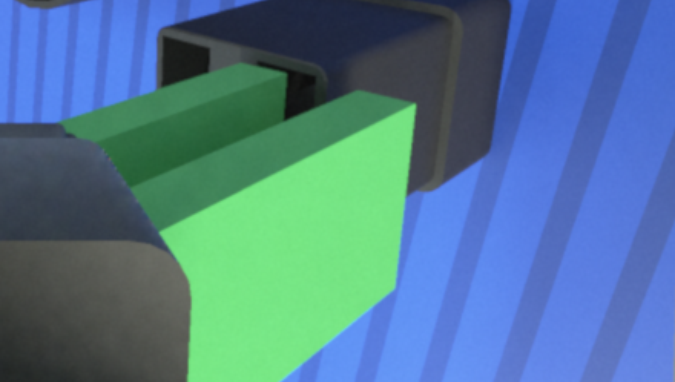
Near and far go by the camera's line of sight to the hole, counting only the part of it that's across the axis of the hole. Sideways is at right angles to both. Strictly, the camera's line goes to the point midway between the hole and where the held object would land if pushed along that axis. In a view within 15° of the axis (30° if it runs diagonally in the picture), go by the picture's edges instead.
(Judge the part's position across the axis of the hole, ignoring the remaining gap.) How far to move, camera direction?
16 mm away from the camera.
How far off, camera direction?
16 mm too close to the camera.
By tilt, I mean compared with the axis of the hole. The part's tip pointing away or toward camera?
away
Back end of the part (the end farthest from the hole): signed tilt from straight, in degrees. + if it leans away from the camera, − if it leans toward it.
-3°
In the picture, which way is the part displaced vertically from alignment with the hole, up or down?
Down
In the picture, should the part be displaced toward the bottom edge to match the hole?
No
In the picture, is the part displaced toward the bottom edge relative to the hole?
Yes
